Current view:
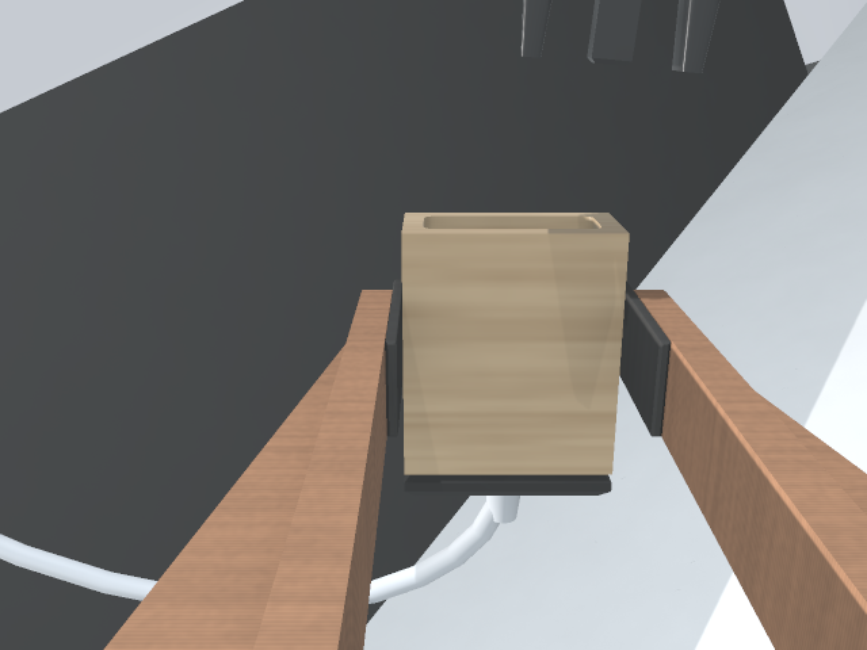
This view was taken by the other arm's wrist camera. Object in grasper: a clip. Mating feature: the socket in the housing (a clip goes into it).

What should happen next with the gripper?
Tilt the clip's rear end 5° left, pivoting on its tip. Turn it 6° counterclockwise, as seen from its rear end. Move the clip 10.0 mm left and 7.3 mm farther from the camera. Then push it straight in.
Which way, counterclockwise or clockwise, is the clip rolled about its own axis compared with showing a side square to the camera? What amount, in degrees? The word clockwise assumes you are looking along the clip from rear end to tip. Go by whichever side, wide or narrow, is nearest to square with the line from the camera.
5° counterclockwise
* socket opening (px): (510, 222)
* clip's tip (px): (608, 64)
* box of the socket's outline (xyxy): [423, 216, 603, 229]
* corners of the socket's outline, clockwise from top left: (423, 216), (592, 216), (603, 229), (423, 229)
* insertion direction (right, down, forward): [0.00, 0.95, 0.31]
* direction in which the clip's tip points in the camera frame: [-0.09, 0.95, 0.31]
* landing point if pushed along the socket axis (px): (597, 237)
